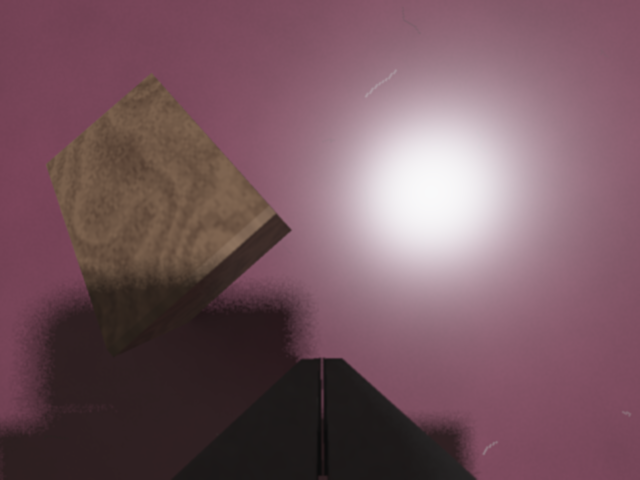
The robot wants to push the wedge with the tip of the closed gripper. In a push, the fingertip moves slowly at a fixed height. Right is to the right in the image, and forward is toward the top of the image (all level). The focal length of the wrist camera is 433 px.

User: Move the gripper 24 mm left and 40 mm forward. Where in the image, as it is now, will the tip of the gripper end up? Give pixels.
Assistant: (211, 192)

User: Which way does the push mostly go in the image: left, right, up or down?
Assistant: up

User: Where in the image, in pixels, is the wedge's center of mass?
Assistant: (173, 215)

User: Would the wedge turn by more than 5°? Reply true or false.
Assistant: true

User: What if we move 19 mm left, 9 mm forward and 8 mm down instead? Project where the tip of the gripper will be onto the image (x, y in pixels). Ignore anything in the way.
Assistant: (240, 326)

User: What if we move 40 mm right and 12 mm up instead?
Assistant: (534, 392)
